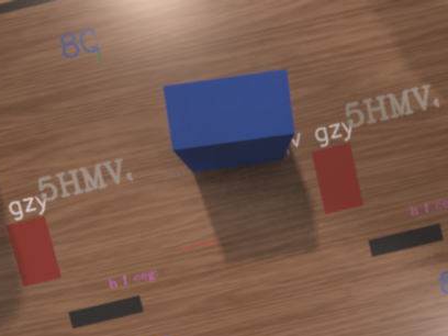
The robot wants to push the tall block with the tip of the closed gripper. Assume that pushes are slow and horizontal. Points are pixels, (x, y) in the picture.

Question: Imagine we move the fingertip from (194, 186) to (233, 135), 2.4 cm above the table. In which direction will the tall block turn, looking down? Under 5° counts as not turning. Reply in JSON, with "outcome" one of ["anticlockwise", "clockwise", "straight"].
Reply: {"outcome": "clockwise"}
